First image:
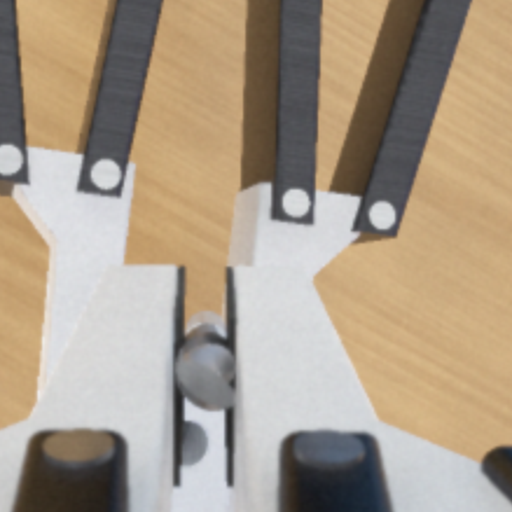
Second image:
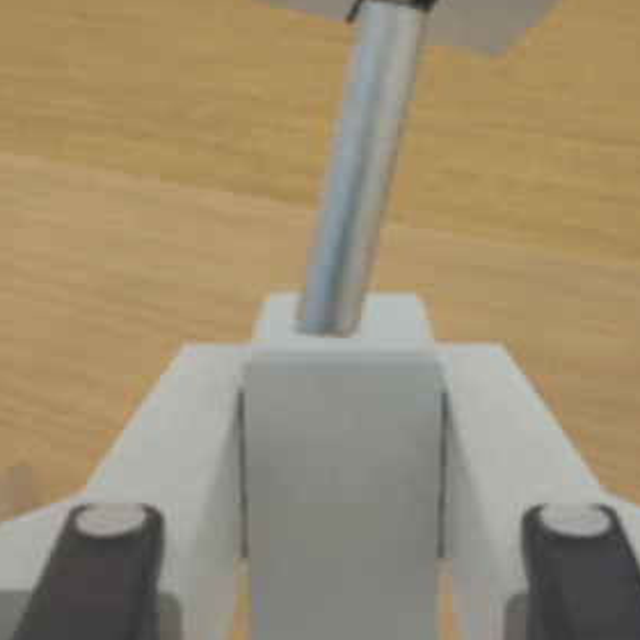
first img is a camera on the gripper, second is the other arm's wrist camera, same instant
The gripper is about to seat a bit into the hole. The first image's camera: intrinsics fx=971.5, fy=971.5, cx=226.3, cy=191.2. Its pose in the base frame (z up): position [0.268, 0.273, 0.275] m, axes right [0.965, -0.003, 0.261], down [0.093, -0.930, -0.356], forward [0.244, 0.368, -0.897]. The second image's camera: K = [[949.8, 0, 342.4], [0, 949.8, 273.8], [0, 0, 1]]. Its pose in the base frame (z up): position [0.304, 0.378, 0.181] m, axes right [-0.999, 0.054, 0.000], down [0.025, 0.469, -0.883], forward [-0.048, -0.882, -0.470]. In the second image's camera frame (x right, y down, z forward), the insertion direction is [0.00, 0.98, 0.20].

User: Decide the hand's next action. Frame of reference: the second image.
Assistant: Swing the bit's tail end 12.3 degrees to the left and 2.1 degrees nearer to the camera, pivoting on its leading end. Shift the bit 17 mm further from the camera. Then push it straight in.
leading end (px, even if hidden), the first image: [205, 330]
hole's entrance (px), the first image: [186, 444]
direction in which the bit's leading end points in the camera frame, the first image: [-0.02, 0.07, 1.00]
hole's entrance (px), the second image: [325, 327]
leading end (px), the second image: [324, 330]
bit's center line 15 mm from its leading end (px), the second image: [362, 161]
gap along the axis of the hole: 4 mm
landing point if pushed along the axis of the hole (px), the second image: [325, 378]
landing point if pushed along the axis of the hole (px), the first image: [199, 328]
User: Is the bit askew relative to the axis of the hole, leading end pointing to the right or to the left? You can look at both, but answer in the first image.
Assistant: right
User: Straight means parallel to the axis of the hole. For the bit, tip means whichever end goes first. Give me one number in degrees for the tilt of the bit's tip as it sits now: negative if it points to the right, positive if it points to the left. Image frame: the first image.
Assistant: -12.5°
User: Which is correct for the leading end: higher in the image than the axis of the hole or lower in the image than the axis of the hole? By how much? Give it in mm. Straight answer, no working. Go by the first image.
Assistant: higher, 17 mm
